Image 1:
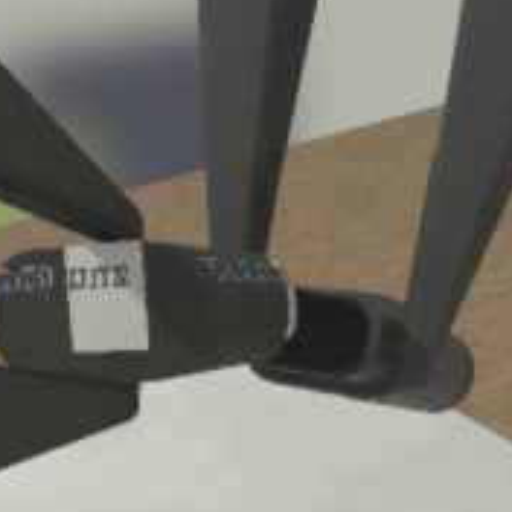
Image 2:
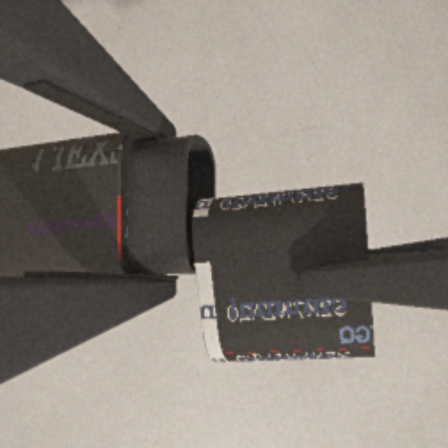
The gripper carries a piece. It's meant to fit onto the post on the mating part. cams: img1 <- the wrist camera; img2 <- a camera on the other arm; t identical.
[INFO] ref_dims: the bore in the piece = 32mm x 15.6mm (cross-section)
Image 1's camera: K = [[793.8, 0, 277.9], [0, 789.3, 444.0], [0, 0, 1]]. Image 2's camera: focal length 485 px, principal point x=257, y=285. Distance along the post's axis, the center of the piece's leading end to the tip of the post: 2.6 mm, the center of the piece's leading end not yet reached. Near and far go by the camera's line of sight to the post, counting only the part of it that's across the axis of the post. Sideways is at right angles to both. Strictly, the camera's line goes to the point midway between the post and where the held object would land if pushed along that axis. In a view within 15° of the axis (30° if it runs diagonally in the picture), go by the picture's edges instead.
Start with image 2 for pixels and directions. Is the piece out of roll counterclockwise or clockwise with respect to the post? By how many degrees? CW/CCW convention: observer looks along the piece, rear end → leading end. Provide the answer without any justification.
9.0° counterclockwise
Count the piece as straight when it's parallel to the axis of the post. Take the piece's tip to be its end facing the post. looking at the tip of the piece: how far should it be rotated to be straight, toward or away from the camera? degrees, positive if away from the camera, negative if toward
+10.3°
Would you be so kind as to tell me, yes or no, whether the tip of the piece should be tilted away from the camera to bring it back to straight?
Yes
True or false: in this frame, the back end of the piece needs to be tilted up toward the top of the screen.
False
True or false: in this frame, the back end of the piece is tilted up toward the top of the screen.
True
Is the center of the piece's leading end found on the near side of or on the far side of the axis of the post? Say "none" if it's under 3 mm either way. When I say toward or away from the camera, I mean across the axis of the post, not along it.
none
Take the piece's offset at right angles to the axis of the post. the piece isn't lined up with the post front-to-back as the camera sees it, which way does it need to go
back, away from the camera
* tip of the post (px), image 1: x=294, y=328
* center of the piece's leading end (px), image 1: x=202, y=310
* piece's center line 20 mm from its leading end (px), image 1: x=142, y=313
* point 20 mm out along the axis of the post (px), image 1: x=240, y=308
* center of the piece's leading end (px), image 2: x=210, y=281
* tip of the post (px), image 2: x=201, y=205
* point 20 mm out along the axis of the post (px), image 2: x=288, y=199
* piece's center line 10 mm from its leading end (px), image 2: x=255, y=278
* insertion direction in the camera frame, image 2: [-0.93, 0.00, 0.37]
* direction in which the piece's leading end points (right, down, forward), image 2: [-0.98, 0.07, 0.21]
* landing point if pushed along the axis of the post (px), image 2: x=200, y=281
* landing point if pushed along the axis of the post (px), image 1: x=209, y=313
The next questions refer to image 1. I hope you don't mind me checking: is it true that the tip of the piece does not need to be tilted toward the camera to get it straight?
No
